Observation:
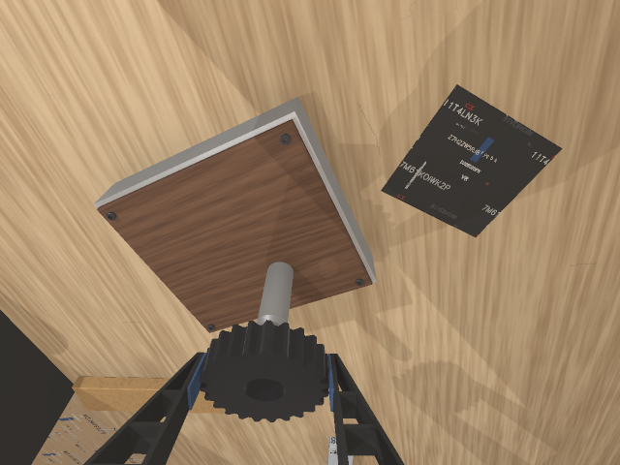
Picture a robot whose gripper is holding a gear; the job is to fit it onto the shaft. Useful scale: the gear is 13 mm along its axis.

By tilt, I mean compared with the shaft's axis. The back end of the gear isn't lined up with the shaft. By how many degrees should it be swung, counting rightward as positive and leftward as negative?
-2°
